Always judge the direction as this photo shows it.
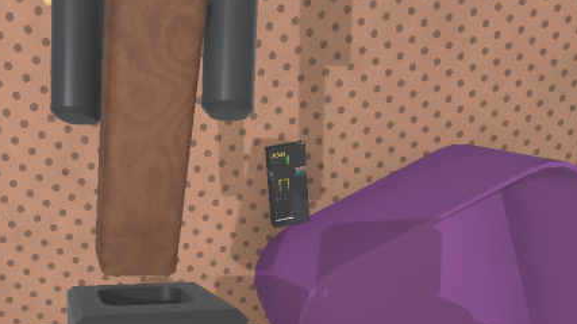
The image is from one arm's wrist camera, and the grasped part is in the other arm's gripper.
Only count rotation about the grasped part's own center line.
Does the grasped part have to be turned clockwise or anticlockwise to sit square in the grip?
Clockwise

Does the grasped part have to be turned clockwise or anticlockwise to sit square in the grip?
Clockwise

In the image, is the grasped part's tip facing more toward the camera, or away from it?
Away
